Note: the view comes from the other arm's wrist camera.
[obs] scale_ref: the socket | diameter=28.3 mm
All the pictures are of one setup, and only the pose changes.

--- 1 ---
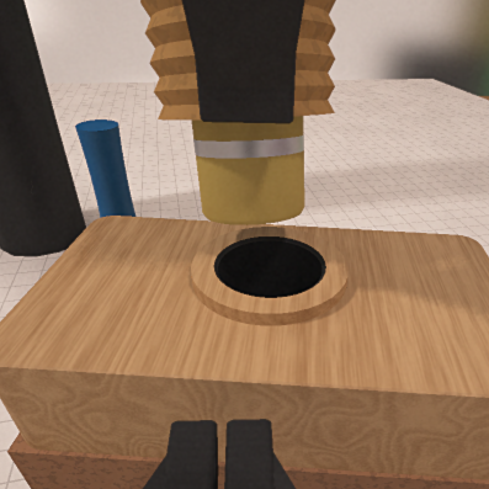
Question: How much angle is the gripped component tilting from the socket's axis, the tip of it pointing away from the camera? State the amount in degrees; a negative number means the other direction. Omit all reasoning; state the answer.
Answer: -13

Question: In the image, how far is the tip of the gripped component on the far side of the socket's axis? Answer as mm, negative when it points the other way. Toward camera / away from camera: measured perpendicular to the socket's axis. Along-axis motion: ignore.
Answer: 10.0

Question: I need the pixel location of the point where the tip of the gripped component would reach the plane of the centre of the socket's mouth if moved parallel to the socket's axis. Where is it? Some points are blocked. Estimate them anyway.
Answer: (254, 244)

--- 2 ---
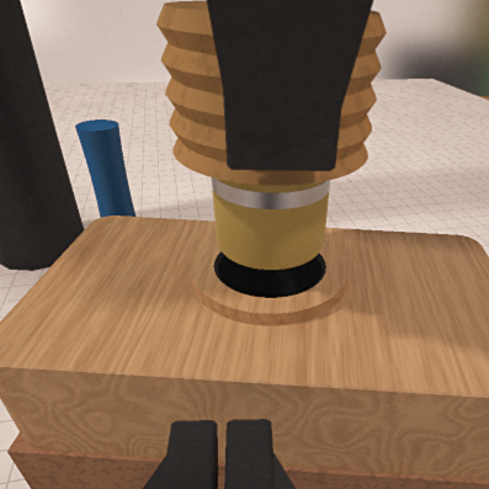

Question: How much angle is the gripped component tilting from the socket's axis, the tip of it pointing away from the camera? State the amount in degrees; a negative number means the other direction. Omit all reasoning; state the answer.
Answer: 0

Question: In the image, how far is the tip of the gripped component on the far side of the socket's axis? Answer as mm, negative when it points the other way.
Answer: 0.0

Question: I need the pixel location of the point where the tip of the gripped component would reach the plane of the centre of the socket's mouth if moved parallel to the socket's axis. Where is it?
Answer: (270, 263)

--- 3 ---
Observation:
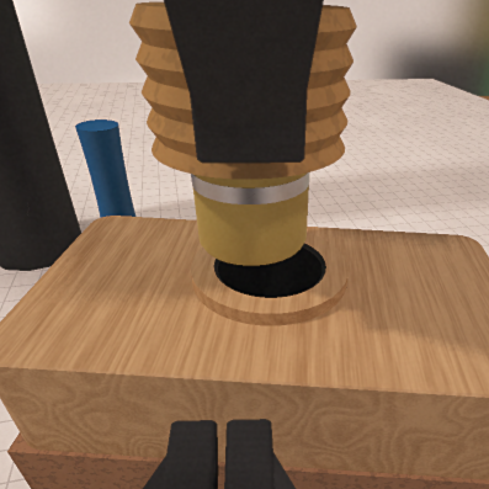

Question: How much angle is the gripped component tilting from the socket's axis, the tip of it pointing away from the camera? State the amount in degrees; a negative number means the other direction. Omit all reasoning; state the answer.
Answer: -1

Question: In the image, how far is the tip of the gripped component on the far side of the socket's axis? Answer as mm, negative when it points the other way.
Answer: 1.4

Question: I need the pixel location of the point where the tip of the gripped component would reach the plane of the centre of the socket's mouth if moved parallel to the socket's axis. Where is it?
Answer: (253, 261)

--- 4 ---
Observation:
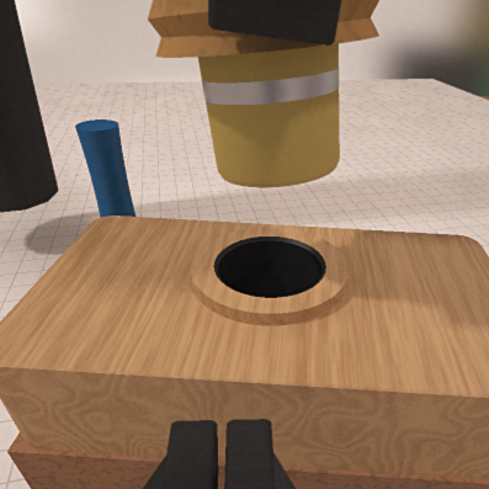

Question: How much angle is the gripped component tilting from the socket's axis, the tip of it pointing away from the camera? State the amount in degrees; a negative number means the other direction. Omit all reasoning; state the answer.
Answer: -4

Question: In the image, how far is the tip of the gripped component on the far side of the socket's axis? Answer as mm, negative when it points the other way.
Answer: -1.3

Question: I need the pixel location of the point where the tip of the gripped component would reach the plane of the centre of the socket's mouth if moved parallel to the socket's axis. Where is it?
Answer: (276, 266)

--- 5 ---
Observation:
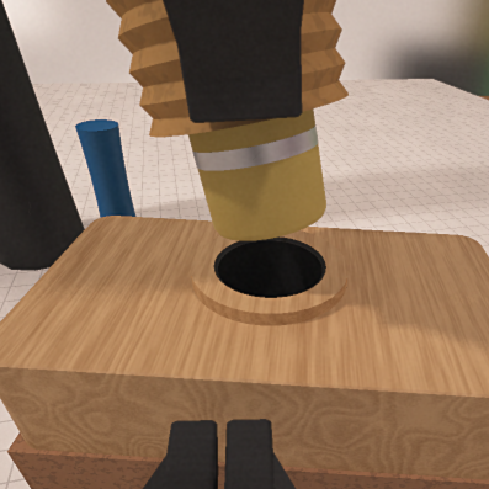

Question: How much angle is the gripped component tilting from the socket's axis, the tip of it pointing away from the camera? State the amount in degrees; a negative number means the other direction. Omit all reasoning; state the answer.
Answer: -8

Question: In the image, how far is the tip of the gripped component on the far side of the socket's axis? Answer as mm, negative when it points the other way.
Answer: -2.4

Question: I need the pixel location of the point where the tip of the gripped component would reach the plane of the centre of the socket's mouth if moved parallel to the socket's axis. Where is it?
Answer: (270, 268)

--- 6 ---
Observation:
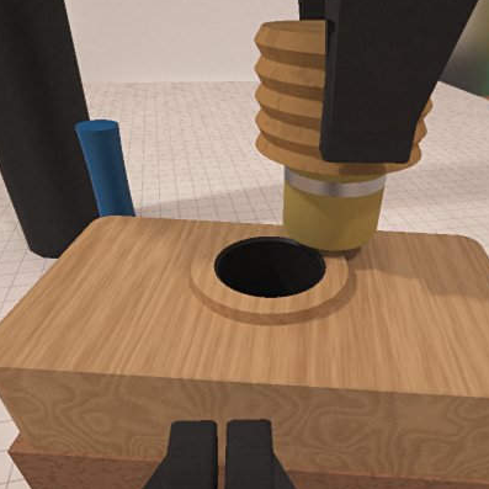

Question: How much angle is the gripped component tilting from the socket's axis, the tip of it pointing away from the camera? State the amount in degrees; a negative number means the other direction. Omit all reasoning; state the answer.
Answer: 0

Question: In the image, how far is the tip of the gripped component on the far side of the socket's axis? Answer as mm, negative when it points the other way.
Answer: 17.1

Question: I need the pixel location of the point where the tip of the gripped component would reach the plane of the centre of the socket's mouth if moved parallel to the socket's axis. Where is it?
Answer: (328, 236)

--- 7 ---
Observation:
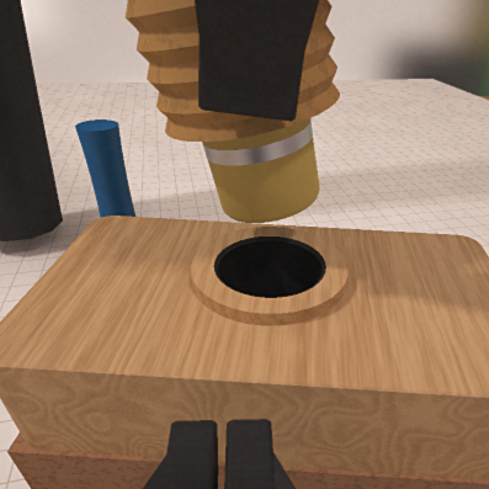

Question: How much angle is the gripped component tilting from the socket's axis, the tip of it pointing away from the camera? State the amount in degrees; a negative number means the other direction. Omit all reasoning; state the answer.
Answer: 1

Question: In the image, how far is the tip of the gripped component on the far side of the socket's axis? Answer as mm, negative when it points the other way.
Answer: 14.6

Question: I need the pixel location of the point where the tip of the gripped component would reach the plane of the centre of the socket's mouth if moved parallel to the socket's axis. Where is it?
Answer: (270, 237)
